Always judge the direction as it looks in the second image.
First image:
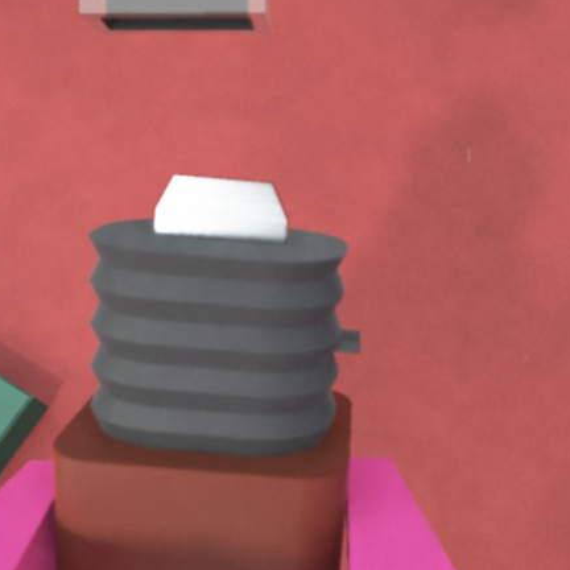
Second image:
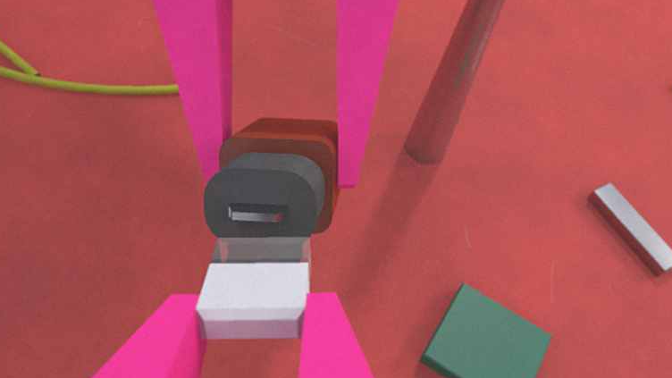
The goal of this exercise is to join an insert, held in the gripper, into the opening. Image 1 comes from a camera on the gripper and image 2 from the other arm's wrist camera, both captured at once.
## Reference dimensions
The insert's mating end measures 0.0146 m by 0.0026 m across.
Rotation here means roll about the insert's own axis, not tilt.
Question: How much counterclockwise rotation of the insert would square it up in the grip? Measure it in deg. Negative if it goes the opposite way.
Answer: 2
